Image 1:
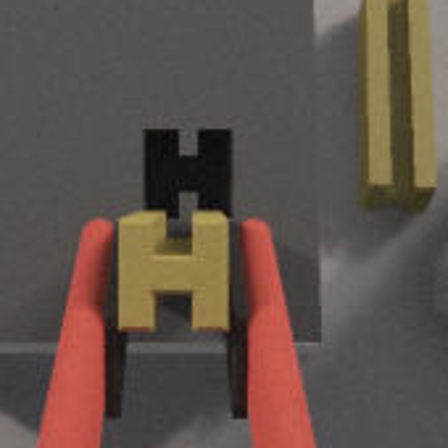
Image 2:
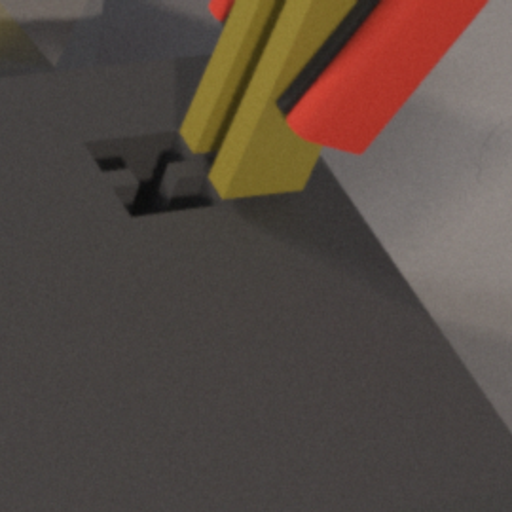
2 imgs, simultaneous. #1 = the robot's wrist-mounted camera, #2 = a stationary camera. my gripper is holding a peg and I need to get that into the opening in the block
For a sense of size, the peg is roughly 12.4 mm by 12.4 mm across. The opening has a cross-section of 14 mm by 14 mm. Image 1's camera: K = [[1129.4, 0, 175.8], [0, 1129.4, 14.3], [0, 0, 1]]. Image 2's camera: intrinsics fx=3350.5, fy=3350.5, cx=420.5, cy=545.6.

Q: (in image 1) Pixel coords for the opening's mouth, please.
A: (188, 173)
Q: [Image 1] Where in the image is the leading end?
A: (180, 252)
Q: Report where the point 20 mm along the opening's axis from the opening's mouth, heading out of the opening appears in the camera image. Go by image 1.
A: (189, 167)
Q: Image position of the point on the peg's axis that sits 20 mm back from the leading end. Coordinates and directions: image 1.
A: (177, 260)
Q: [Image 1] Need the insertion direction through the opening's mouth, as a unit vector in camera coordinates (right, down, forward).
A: [0.00, 0.18, 0.98]
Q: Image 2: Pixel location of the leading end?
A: (239, 163)
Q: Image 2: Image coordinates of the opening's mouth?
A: (154, 173)
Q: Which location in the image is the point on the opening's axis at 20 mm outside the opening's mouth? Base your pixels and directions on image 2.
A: (197, 56)
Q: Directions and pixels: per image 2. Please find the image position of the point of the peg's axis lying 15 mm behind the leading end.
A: (278, 78)
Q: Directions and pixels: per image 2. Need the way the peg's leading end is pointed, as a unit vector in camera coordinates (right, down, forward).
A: [-0.36, 0.64, 0.68]
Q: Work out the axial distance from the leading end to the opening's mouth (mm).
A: 1 mm
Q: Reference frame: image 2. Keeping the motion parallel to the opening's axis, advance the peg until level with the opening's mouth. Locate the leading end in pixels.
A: (237, 169)
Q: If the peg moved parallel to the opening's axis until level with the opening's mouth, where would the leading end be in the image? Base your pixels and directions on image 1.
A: (180, 252)
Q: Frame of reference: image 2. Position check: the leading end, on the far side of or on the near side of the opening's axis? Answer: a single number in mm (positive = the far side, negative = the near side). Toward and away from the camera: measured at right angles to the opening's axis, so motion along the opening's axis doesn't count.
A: 7
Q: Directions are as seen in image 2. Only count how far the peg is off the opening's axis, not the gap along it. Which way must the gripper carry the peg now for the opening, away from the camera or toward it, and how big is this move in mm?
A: Toward the camera, 7 mm.
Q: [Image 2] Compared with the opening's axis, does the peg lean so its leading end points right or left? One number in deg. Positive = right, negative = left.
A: -2
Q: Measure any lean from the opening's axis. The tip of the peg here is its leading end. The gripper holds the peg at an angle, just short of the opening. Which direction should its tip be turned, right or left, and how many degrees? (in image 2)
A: Right, 2 degrees
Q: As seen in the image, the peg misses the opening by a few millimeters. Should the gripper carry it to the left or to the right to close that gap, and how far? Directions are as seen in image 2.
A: To the left, 10 mm
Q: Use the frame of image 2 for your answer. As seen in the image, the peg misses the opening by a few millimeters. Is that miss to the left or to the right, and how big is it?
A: To the right, 10 mm
